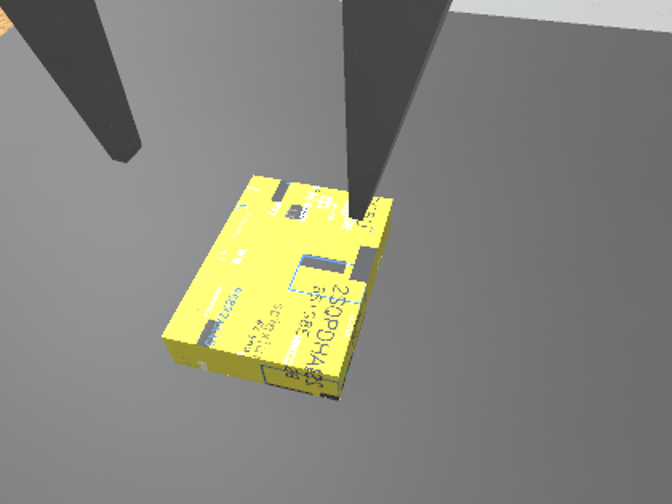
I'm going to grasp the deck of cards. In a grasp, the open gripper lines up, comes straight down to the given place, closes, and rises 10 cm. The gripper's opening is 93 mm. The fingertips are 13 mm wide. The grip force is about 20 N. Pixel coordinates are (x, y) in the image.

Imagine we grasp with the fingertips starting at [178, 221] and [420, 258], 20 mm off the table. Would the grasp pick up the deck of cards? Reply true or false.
false
